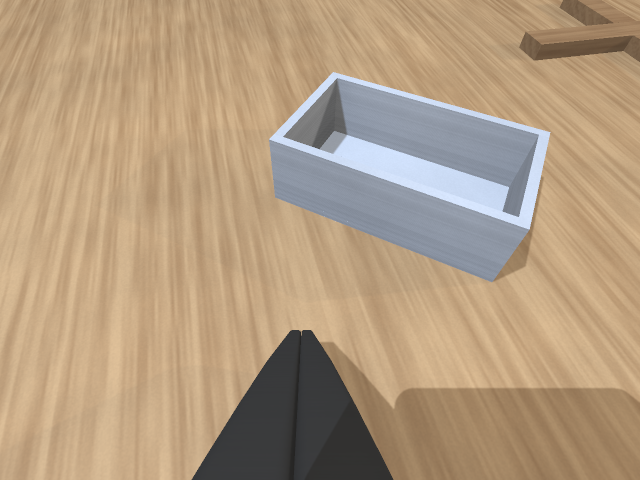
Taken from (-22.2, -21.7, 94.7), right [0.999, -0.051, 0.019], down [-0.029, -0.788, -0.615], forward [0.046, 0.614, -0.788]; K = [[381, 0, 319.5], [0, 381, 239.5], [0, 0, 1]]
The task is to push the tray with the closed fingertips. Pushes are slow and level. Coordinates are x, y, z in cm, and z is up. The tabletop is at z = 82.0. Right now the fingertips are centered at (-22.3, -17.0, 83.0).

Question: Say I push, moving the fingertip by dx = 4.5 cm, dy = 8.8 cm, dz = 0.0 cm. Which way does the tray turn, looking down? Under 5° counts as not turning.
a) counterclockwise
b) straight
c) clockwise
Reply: c

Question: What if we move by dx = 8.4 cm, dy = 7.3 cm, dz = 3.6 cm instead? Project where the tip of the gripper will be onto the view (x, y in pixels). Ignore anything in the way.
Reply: (521, 113)

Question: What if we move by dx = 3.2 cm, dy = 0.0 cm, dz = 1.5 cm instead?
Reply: (409, 325)

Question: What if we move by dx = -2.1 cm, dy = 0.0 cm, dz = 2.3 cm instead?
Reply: (220, 319)
